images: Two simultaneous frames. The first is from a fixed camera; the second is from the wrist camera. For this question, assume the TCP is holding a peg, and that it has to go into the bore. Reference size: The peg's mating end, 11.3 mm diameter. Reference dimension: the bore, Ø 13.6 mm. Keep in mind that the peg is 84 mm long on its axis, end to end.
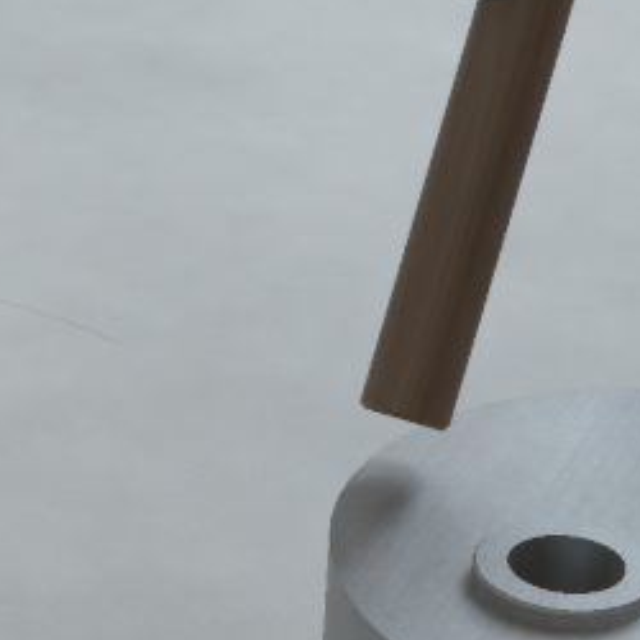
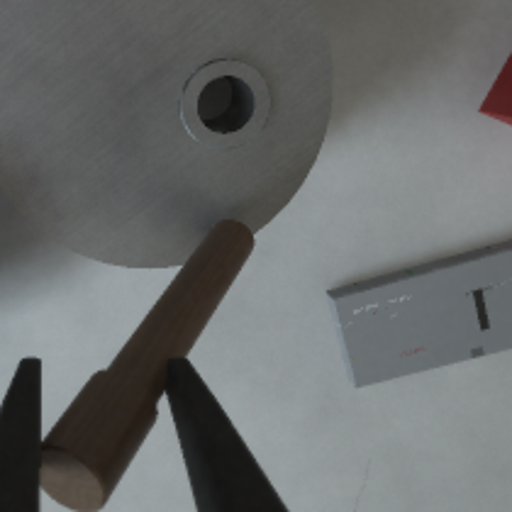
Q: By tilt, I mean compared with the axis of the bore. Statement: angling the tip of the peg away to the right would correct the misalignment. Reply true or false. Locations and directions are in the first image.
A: true
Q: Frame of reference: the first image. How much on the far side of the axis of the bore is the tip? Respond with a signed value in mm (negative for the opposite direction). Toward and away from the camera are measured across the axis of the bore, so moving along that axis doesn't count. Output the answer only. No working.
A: 25
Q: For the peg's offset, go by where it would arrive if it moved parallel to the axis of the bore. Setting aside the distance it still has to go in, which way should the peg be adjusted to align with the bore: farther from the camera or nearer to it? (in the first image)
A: Nearer
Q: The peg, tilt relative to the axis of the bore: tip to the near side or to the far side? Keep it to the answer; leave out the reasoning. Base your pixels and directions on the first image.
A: Near side
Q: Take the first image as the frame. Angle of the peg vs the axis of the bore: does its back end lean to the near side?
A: No
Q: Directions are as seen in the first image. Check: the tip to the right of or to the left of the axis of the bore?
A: Left
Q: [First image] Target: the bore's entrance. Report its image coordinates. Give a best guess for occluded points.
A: (566, 564)
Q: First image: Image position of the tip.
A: (402, 419)
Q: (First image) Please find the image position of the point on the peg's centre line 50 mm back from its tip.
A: (519, 23)
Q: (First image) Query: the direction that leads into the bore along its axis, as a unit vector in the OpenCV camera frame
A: [-0.01, 0.90, 0.44]
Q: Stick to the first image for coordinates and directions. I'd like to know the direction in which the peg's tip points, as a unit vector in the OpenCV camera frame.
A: [-0.28, 0.96, -0.01]
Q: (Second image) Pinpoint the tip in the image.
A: (232, 238)
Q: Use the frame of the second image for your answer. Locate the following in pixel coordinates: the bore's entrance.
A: (225, 105)
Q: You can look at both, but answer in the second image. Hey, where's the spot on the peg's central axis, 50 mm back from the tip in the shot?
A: (150, 358)
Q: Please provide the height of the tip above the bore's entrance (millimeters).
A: 4 mm
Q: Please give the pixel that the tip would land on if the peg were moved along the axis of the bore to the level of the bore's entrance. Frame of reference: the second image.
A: (230, 234)
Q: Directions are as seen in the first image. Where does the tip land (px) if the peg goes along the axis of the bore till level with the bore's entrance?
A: (400, 449)
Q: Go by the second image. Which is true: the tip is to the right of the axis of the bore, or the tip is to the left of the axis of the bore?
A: Right
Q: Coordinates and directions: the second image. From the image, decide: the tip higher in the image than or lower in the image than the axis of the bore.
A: Lower
